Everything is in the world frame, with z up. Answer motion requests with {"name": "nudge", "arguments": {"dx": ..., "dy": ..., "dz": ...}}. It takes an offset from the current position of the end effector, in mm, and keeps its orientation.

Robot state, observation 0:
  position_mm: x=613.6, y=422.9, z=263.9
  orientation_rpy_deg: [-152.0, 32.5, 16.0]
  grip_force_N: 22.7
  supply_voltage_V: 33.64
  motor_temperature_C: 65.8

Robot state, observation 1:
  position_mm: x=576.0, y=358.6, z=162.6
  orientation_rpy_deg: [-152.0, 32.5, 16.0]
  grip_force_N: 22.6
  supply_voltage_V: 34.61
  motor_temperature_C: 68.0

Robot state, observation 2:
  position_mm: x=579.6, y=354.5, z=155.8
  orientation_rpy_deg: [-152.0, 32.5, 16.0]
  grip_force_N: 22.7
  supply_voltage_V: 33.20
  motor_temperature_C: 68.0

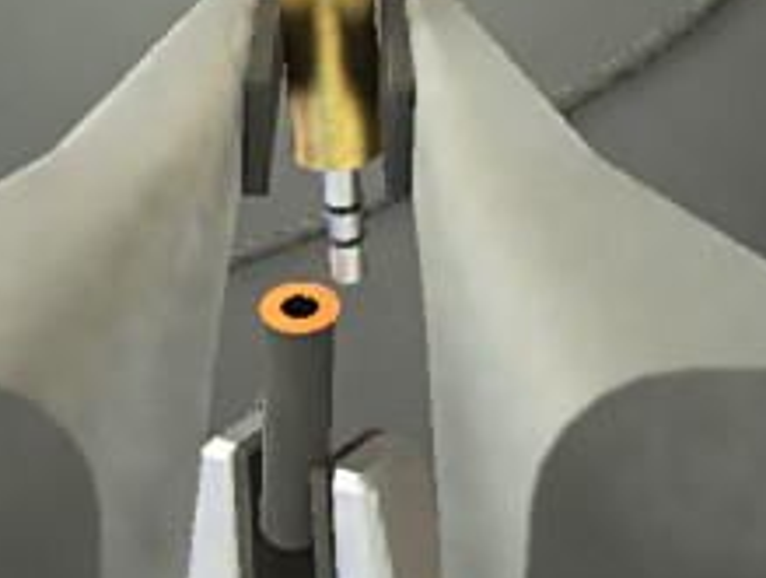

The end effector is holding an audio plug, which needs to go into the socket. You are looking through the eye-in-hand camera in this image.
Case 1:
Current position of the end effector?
x=579.6, y=354.5, z=155.8
